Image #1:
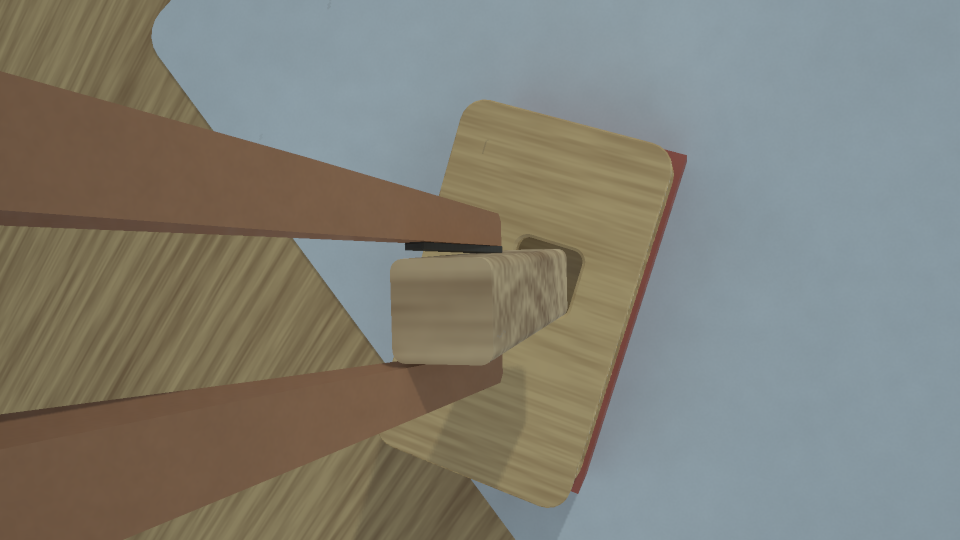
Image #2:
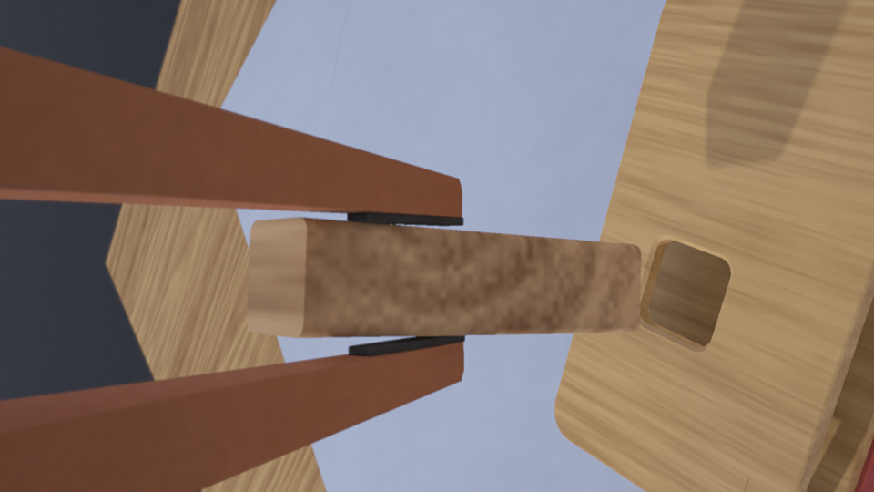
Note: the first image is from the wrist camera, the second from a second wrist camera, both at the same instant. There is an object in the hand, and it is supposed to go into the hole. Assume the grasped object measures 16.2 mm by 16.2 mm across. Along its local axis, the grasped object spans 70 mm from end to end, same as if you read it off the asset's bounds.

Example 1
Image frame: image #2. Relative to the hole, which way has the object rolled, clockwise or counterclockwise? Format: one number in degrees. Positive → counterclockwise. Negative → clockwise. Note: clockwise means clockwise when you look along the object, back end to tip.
18.2

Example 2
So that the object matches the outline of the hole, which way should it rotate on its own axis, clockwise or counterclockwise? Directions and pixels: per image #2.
clockwise

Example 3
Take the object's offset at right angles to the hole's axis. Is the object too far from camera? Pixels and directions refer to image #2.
Yes

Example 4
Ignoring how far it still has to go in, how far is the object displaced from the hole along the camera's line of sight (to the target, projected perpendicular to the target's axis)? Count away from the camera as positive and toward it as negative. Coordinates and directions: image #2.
+1.9 mm
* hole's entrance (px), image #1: (542, 276)
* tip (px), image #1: (533, 282)
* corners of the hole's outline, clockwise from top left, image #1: (519, 234), (585, 254), (564, 320), (500, 298)
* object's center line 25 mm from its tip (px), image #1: (509, 290)
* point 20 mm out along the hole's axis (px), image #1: (526, 281)
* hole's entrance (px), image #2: (680, 292)
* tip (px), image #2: (606, 287)
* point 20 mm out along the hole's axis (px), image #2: (615, 290)
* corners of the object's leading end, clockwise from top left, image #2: (574, 245), (641, 244), (639, 333), (572, 328)
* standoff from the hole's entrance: 0.0206 m
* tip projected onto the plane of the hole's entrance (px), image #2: (673, 290)
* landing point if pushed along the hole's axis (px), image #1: (549, 278)
